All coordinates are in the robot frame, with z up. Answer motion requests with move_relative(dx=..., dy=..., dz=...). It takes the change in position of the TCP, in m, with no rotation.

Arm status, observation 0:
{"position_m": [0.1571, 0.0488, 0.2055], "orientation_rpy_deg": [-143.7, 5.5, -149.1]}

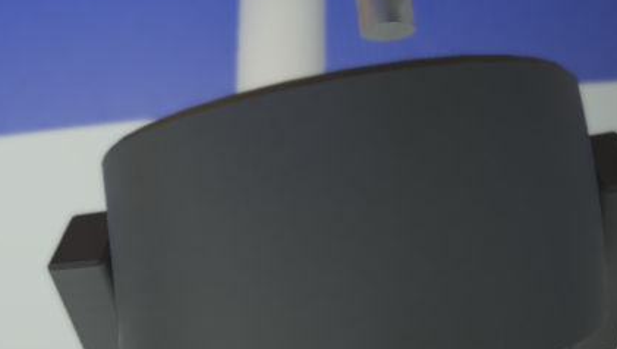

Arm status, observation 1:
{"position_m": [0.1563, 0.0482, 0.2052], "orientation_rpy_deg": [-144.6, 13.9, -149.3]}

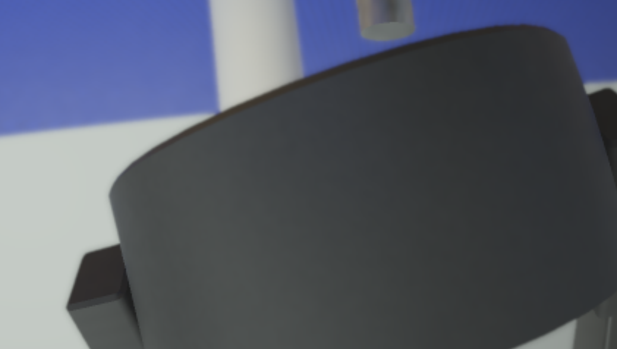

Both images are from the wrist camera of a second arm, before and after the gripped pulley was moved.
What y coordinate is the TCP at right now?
0.0482 m

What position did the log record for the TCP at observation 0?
[0.1571, 0.0488, 0.2055]

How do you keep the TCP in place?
move_relative(dx=0.0000, dy=0.0000, dz=0.0000)
